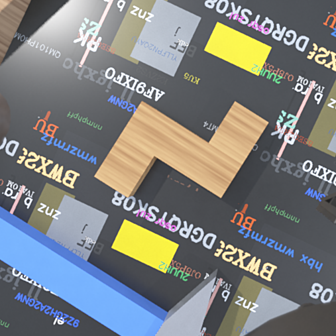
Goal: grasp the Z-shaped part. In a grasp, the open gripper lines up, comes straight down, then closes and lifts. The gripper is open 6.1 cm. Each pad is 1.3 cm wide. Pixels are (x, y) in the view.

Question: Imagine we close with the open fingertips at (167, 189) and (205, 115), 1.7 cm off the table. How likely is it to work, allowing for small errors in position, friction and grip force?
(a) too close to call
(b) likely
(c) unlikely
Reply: a
